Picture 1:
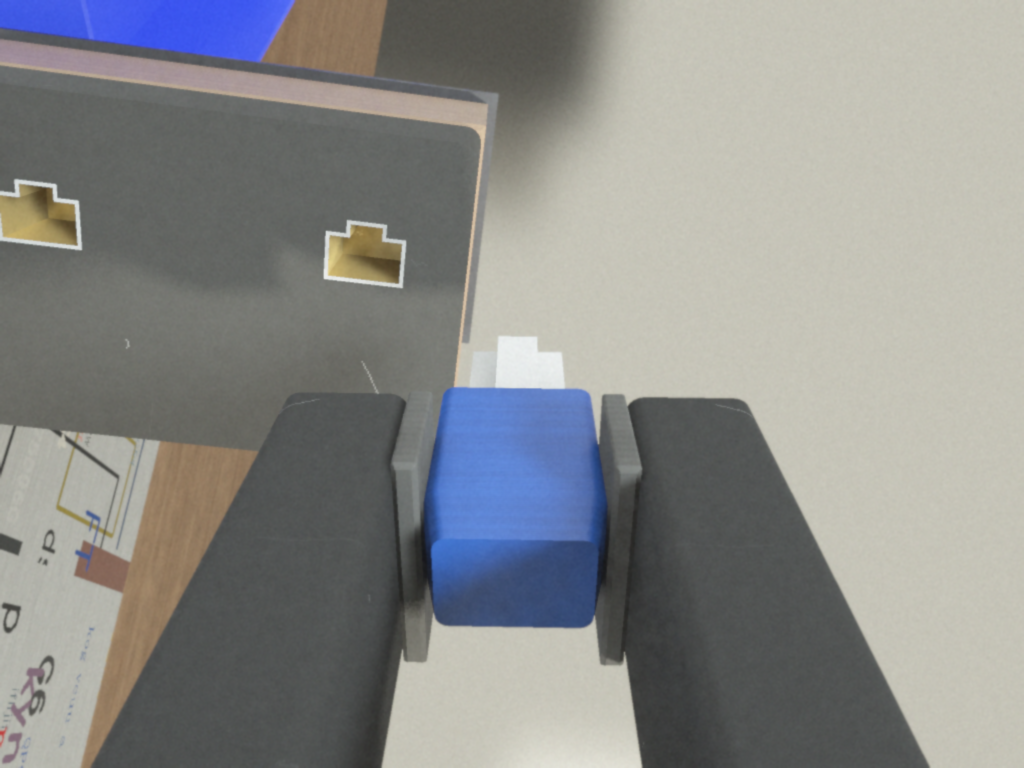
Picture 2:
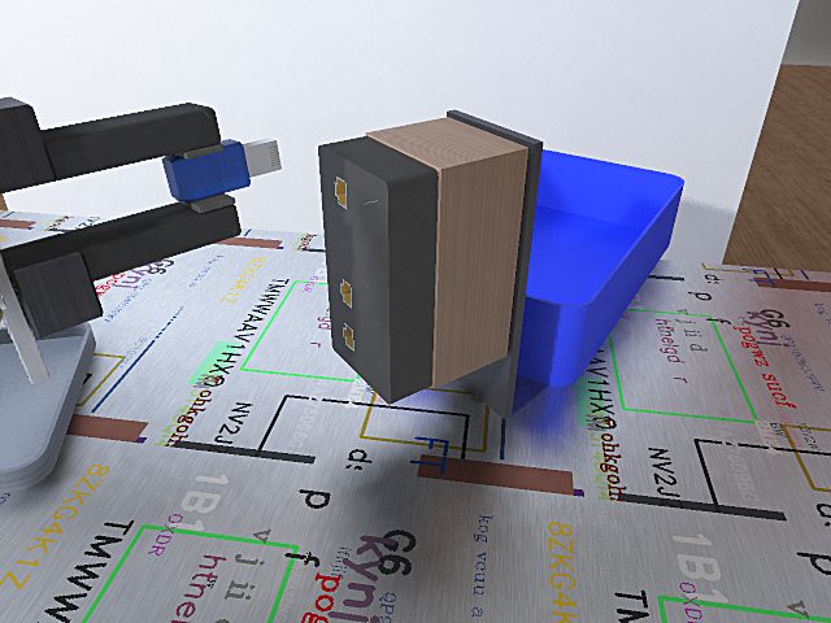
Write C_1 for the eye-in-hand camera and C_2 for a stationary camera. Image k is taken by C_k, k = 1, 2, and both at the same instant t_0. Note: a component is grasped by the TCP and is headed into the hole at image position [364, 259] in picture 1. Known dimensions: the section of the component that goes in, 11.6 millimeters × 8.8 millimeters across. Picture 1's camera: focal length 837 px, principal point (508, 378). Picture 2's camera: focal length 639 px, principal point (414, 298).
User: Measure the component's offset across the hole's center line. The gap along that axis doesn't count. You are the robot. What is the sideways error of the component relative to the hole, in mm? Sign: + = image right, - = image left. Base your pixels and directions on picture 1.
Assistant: +25.5 mm
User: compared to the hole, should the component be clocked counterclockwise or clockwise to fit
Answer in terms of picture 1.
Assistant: clockwise
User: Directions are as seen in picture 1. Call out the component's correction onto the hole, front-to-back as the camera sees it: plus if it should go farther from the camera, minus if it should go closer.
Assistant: -1.7 mm
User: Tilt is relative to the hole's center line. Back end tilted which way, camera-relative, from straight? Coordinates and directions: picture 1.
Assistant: Away from the camera.
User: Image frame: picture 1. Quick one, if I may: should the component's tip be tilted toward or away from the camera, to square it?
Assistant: Away
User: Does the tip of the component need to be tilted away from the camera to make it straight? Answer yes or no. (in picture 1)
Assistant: yes
